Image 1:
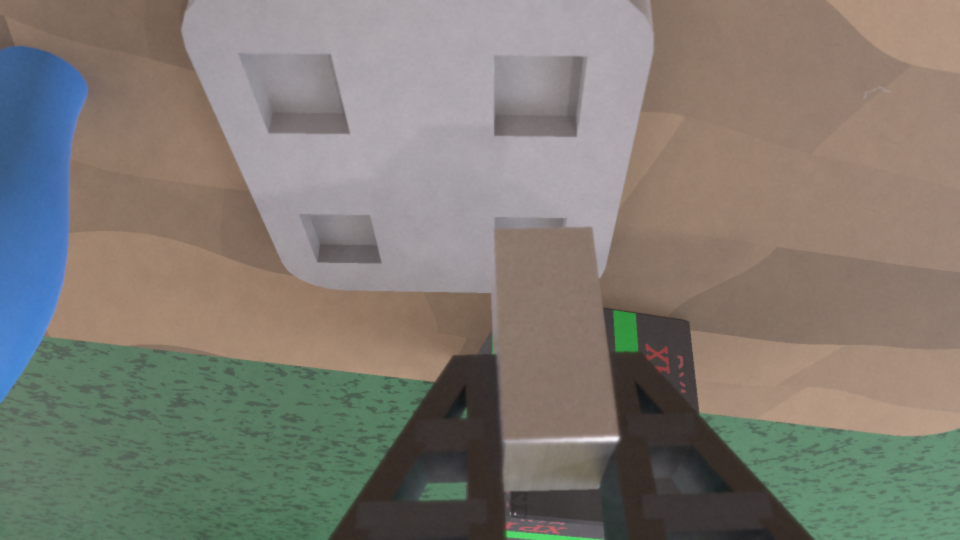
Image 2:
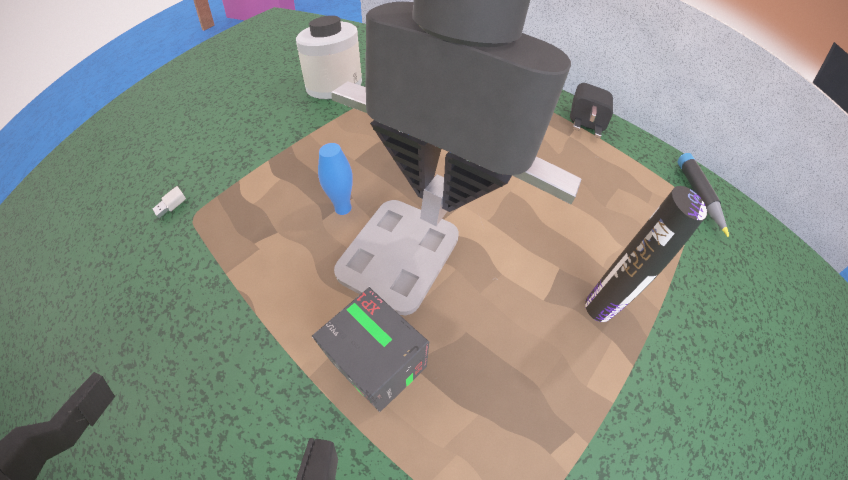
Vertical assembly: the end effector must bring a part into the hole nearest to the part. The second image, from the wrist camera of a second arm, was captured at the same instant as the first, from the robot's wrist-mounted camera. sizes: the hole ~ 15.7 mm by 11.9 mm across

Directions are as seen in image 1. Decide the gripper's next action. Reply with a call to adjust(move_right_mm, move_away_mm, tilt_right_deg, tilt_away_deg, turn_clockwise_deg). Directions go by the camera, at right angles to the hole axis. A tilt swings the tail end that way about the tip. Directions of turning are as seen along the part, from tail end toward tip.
adjust(0.0, 0.1, -4, 3, -2)
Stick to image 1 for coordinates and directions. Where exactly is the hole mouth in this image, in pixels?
[537, 98]
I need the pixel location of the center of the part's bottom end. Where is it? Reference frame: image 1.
[538, 263]
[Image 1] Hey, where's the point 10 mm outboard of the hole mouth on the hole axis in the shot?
[537, 157]
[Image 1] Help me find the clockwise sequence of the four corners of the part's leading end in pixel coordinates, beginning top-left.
[493, 227], [592, 225], [577, 294], [491, 296]
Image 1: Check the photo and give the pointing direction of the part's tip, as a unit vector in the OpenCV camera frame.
[-0.03, -0.84, 0.55]
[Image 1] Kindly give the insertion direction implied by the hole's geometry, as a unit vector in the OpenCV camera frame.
[0.03, -0.86, 0.50]
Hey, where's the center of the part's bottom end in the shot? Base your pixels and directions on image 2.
[434, 214]
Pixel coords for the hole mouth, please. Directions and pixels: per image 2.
[432, 239]
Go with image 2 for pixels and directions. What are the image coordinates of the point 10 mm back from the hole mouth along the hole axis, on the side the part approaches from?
[432, 230]
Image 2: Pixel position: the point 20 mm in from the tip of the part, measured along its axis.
[438, 191]
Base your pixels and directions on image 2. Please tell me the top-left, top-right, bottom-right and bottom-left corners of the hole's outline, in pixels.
[429, 227], [445, 234], [435, 252], [418, 244]
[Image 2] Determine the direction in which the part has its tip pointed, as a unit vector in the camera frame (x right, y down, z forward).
[-0.09, 0.58, 0.81]
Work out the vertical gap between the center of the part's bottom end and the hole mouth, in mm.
25.8 mm
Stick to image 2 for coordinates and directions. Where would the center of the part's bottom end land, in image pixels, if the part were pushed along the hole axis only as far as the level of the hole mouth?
[432, 239]
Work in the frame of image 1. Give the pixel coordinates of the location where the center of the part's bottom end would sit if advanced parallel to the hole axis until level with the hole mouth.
[537, 98]
